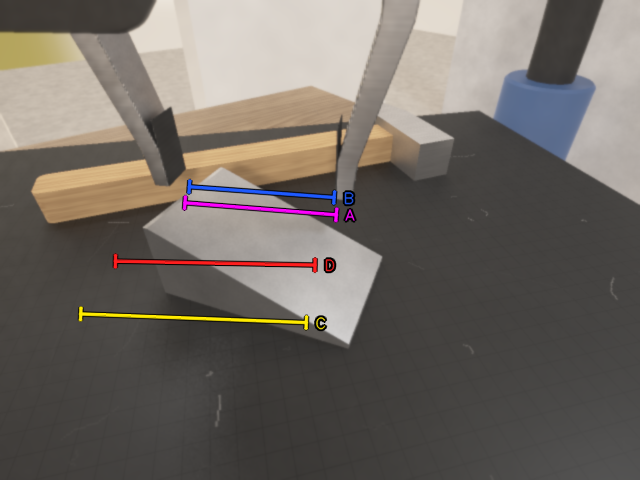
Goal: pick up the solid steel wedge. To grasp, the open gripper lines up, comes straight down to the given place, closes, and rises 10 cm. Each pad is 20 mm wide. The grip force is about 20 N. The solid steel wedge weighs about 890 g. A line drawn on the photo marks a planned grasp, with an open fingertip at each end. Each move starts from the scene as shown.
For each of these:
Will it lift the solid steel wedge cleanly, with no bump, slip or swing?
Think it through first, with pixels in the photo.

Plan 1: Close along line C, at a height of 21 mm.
Open fingertips: (80, 313) and (306, 322)
Way in: clear.
Between the pads: nothing. They close 9 mm to the side of it.
Answer: No

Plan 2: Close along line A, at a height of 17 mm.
Open fingertips: (184, 202) and (336, 214)
Way in: clear.
The fingers overlap it by 21 mm from their tips.
They meet a corner or a slope.
That's too steep for friction to hold.
Answer: No
